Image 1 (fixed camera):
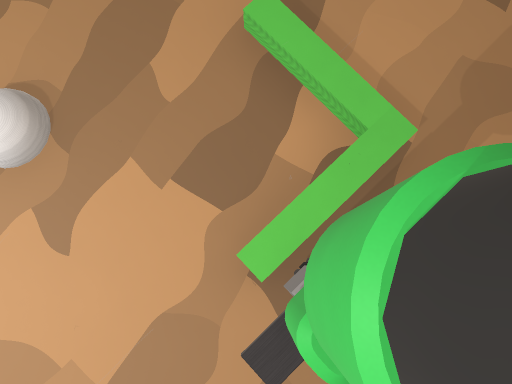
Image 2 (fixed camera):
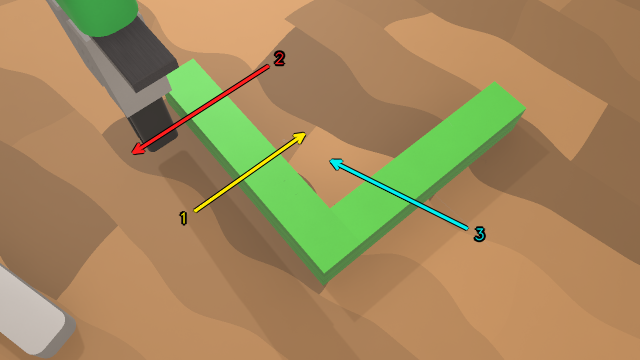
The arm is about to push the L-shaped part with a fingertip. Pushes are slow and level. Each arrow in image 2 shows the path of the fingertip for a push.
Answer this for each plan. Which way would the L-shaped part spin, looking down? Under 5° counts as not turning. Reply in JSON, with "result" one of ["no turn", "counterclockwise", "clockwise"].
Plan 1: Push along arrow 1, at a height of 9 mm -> {"result": "clockwise"}
